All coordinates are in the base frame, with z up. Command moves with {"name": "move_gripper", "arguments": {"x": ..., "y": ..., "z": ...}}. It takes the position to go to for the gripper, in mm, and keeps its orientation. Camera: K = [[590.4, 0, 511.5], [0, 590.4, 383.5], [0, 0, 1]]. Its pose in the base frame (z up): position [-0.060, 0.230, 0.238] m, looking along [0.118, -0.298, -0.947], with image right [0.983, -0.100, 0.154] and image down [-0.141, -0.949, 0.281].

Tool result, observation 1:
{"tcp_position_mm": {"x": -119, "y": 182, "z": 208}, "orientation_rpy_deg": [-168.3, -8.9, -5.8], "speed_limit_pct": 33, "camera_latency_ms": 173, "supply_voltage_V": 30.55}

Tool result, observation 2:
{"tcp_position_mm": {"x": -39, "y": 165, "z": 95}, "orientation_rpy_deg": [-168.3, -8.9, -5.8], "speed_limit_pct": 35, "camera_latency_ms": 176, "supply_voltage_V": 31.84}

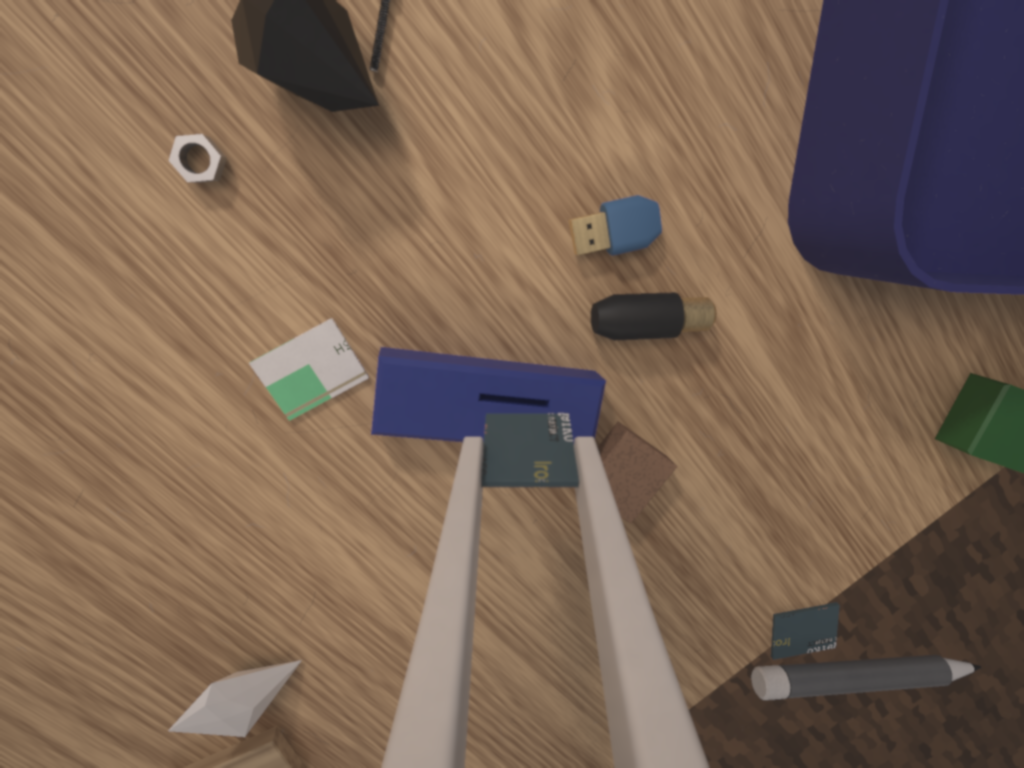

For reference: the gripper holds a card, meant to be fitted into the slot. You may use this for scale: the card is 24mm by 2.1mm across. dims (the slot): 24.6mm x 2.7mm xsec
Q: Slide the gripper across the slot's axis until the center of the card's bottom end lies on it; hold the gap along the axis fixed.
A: {"name": "move_gripper", "arguments": {"x": -38, "y": 159, "z": 95}}
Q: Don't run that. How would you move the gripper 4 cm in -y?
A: {"name": "move_gripper", "arguments": {"x": -39, "y": 125, "z": 95}}
